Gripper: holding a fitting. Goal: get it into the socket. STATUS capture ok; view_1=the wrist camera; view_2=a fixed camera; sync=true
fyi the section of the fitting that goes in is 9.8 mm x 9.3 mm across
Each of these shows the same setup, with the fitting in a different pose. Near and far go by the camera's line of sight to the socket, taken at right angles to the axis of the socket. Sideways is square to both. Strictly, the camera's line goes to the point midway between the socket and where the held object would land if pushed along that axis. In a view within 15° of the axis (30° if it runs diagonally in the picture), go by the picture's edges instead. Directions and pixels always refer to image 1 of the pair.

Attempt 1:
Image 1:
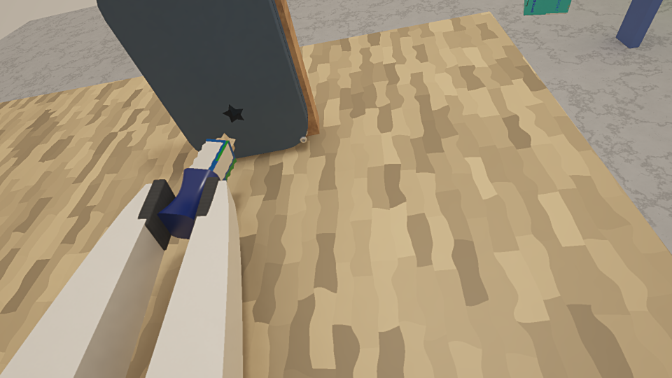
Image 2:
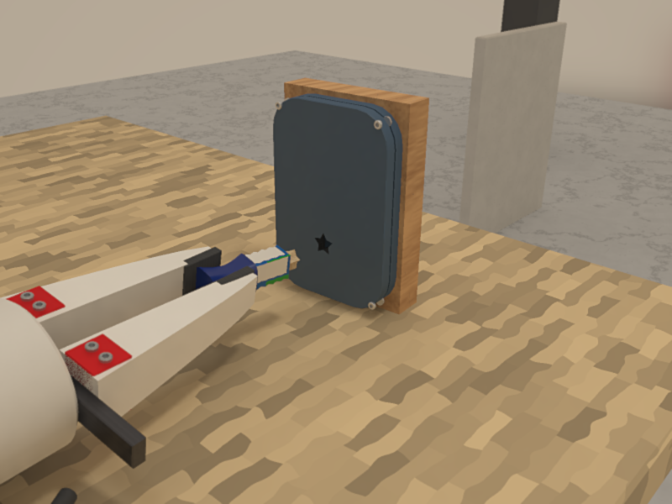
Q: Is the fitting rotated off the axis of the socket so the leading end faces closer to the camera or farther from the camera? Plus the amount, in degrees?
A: Closer, 5.7 deg
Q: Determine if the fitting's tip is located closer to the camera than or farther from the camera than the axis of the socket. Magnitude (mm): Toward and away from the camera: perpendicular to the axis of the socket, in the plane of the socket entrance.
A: Closer, 1.5 mm
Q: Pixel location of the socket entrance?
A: (234, 114)
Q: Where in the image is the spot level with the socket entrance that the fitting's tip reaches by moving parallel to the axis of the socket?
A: (234, 112)
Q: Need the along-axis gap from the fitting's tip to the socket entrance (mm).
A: 25.1 mm

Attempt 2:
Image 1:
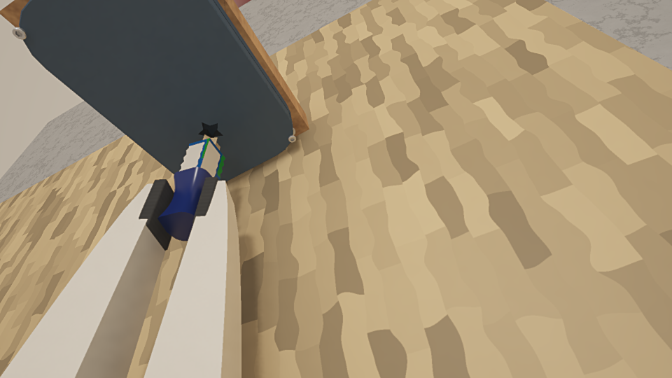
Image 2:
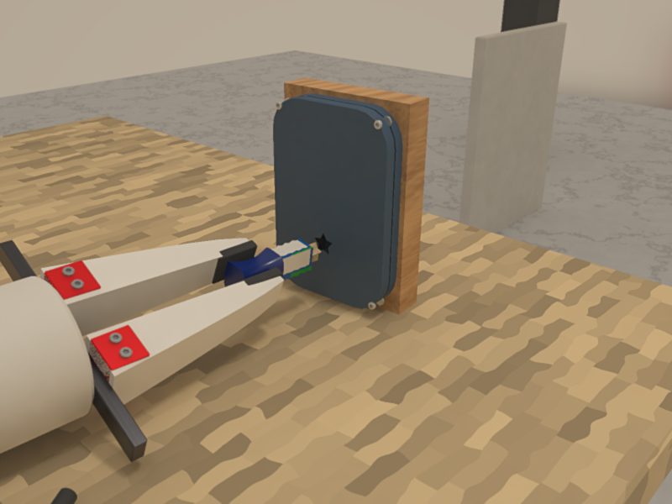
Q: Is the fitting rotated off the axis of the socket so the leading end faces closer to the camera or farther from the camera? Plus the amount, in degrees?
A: Closer, 6.4 deg
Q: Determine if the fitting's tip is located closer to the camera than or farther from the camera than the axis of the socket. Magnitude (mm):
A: Farther, 2.6 mm
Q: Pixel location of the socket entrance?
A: (210, 131)
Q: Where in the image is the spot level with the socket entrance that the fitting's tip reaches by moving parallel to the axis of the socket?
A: (211, 136)
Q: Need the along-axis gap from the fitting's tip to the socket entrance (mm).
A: 5.3 mm

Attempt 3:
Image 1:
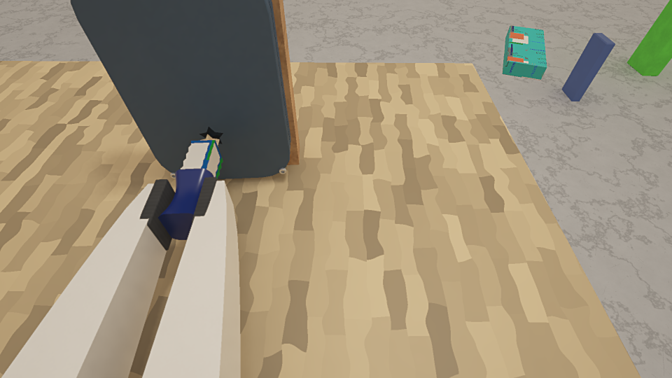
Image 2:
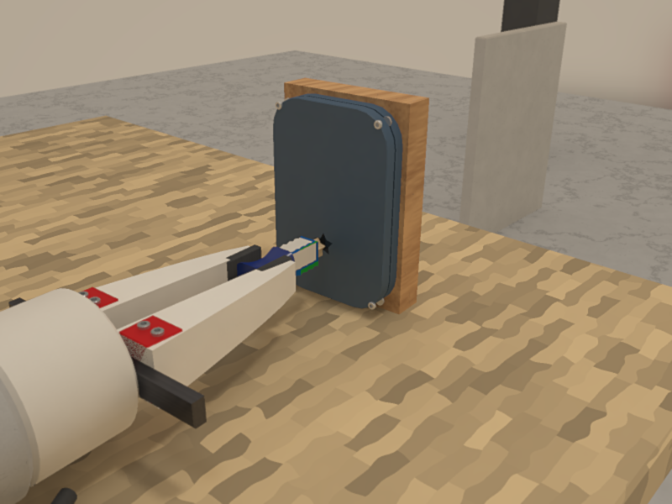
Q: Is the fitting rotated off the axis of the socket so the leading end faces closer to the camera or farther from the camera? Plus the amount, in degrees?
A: 0.0 deg
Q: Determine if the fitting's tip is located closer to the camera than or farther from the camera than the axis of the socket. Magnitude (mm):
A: 0.0 mm
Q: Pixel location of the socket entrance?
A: (212, 136)
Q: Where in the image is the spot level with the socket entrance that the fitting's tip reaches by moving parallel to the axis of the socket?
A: (212, 136)
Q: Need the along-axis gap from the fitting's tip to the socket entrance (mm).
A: 4.3 mm

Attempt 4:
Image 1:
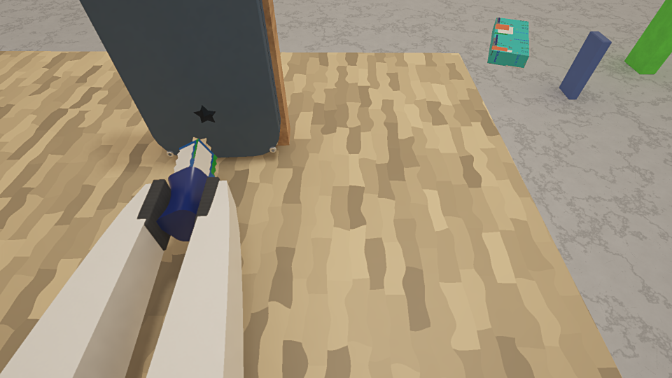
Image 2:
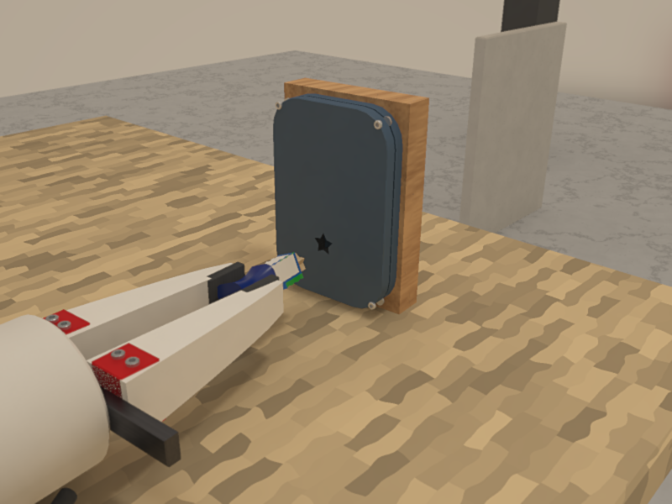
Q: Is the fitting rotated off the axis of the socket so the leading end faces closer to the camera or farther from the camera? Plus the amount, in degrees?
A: Farther, 4.2 deg
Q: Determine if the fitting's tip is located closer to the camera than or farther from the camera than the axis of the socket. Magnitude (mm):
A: Farther, 0.8 mm
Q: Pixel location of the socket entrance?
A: (205, 115)
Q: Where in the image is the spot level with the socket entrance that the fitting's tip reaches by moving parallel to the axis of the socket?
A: (209, 117)
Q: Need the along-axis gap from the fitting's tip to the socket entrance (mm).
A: 22.2 mm

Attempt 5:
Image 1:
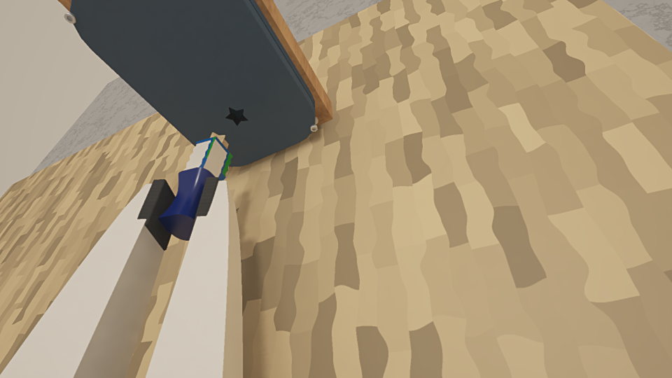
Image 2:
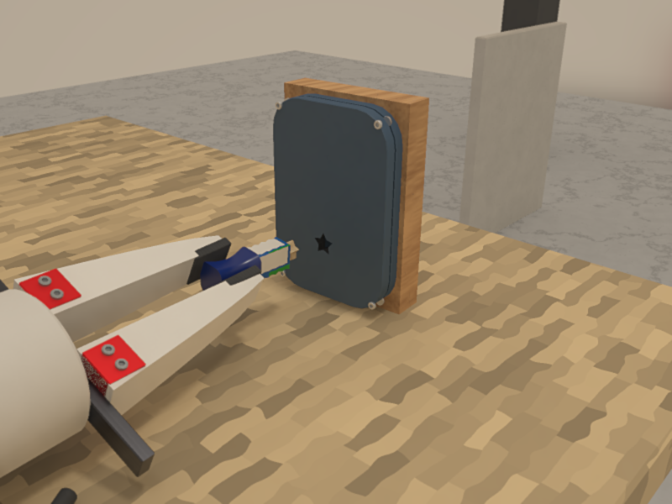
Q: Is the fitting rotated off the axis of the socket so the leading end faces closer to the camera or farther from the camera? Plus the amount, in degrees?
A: Closer, 4.9 deg
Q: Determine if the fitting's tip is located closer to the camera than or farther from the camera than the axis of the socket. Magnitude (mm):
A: Farther, 4.0 mm
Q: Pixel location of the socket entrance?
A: (236, 116)
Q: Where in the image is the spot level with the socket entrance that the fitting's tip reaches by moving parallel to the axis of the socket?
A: (225, 118)
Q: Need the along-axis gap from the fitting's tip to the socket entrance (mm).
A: 17.4 mm

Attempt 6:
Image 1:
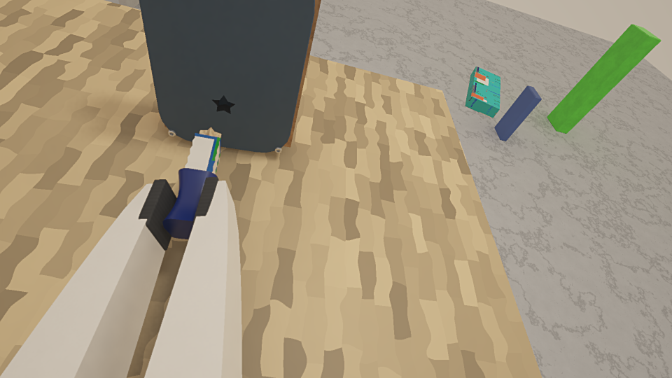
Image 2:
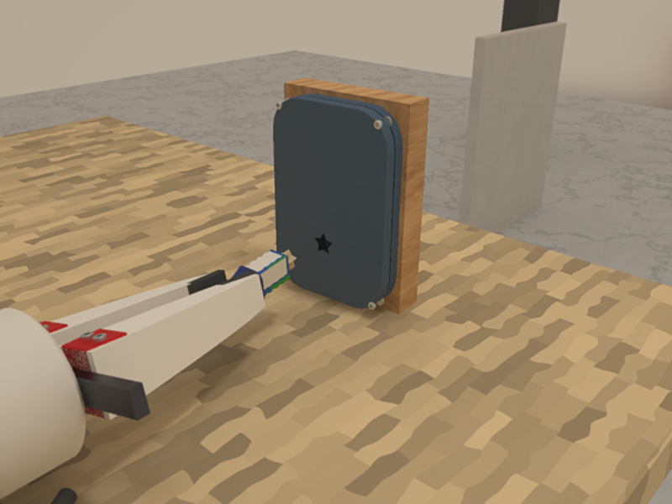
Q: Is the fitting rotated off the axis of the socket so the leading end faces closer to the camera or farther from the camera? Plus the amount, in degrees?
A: Closer, 6.8 deg
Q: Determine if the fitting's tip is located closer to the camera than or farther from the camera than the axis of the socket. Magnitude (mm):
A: Closer, 0.1 mm
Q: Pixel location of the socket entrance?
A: (223, 105)
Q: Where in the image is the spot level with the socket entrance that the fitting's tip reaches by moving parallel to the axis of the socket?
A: (220, 103)
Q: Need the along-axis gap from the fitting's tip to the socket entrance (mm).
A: 25.2 mm
